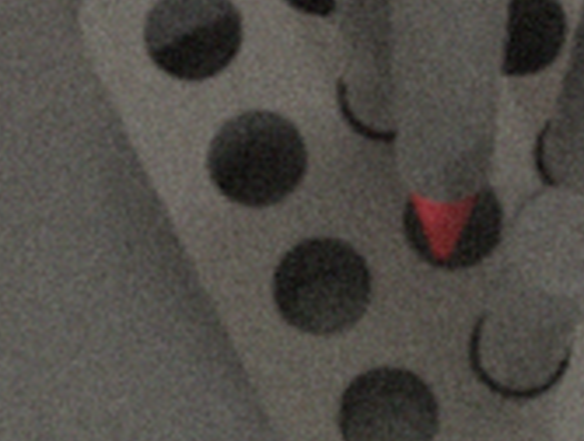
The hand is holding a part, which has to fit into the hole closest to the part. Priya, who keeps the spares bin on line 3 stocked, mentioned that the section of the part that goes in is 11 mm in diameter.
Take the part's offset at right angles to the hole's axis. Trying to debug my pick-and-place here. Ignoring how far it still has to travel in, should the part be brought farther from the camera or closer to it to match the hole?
Farther

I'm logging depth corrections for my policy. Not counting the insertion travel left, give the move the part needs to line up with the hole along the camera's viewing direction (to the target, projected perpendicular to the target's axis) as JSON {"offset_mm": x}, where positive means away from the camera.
{"offset_mm": 7.2}

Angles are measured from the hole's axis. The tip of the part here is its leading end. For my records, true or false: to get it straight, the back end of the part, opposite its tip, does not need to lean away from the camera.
True

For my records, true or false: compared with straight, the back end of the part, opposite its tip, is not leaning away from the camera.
False

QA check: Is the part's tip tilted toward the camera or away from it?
The tip is tilted 10° toward the camera.

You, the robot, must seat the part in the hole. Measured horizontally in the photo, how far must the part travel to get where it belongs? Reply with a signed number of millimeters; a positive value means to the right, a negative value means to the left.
+1.1 mm

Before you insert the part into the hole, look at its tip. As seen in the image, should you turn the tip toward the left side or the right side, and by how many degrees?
The left side, 2 degrees

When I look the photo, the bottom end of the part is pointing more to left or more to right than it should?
right
